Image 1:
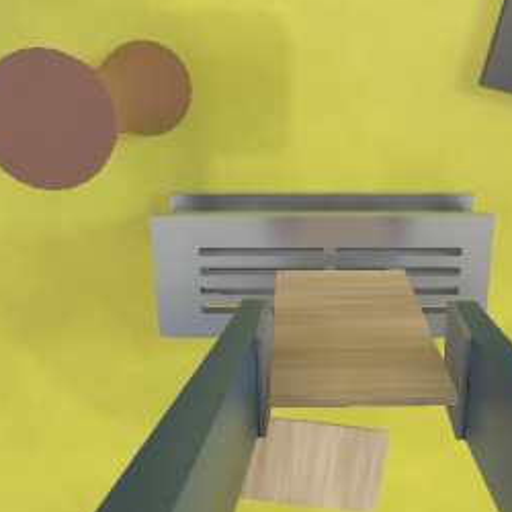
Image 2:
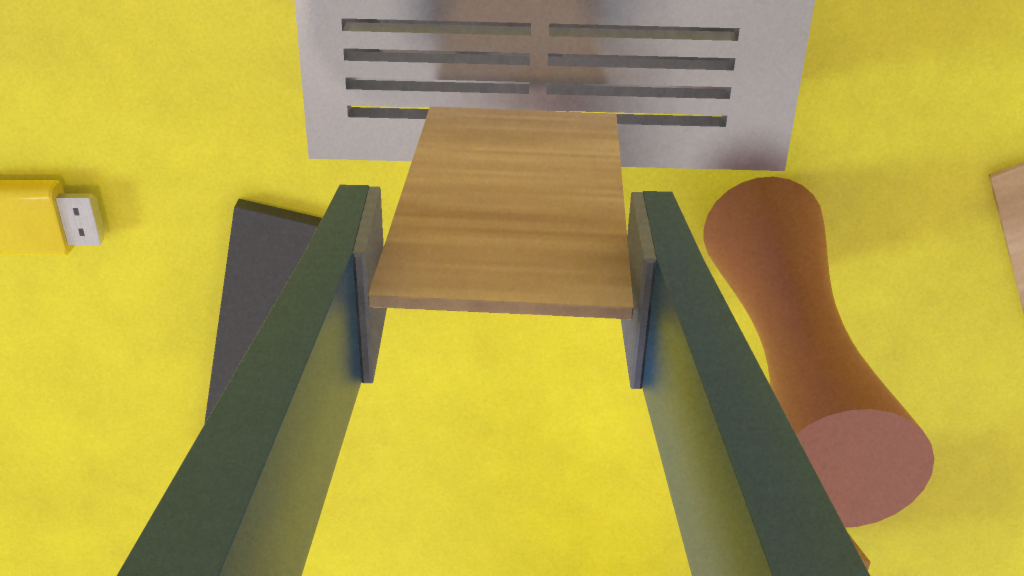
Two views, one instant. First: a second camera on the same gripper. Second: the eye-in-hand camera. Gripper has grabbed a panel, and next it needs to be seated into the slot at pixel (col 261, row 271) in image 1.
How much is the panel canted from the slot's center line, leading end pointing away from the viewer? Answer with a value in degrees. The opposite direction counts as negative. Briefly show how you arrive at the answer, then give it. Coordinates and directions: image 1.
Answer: If it were straight, the panel would be seen about 18° from end-on
It's seen about 20° from end-on
Its tail end leans 20 - 18 = 2° away from the viewer, so its leading end points toward the viewer
Answer: -2

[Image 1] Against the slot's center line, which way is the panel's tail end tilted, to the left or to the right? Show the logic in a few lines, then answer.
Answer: Leading end at [340, 273]
50 mm back along its center line: [353, 346]
If it were straight, that would be at [346, 340]
The difference has a component of 8.4 px to the right
At about 4.28 px/mm, that's 8.4 / 4.28 = 2.0 mm
Its tail end leans asin(2.0 / 50) = 2° that way, so its leading end points to the left
Answer: Right

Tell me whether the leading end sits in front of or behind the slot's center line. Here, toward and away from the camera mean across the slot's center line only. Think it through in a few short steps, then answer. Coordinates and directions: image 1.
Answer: Image 1: leading end at [340, 273], slot at [261, 271]
Image 2: leading end at [522, 114], slot at [638, 90]
Let g be the gap along the axis, d the offset away from image 1's camera, and s the offset to the right in image 1
s ≈ 23.9 mm
In image 1 it looks -4.9 mm out along the axis: 0.32 g + 0.93 d - 0.16 s = -4.9
In image 2 it looks -1.0 mm out along the axis: 0.38 g - 0.86 d - 0.33 s = -1.0
Solving: g = 8.7 mm, d = -4.2 mm
Answer: In front
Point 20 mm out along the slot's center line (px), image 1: [256, 293]
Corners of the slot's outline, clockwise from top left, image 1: [199, 267], [323, 267], [323, 275], [199, 275]
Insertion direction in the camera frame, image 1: [0.02, -0.33, 0.94]
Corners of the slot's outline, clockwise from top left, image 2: [546, 82], [731, 87], [729, 99], [546, 94]
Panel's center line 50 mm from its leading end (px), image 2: [509, 225]
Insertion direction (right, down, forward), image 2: [0.02, -0.54, 0.84]
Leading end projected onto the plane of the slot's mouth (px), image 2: [523, 98]
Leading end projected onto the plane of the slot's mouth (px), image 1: [339, 264]

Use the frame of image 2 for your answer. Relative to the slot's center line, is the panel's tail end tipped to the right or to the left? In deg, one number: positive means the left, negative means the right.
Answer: 2

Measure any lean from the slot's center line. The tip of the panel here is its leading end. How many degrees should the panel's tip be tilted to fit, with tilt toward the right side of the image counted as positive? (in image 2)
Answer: -2°

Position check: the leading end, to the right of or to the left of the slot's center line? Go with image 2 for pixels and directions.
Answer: Left
